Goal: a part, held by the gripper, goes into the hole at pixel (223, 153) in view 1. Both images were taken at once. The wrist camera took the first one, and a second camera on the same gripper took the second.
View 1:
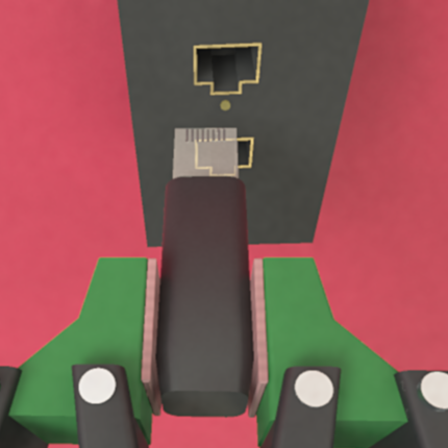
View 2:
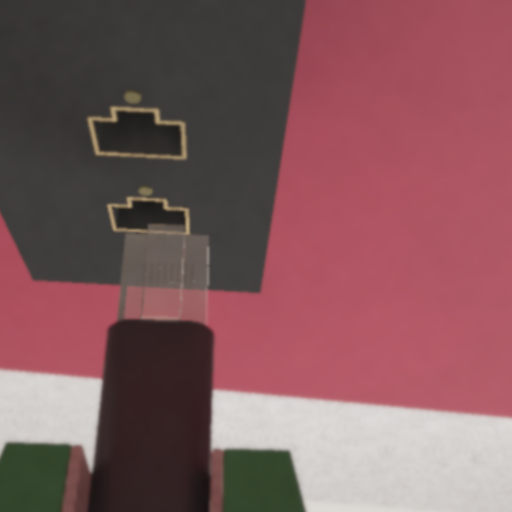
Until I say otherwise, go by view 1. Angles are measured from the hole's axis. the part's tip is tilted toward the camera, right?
yes
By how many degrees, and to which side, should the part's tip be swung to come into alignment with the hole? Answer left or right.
2 degrees, left
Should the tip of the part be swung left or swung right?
It should be swung left.
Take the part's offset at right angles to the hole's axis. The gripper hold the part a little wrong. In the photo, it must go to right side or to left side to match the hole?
Right side
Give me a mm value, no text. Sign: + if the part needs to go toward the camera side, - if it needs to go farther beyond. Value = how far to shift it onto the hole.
-10.9
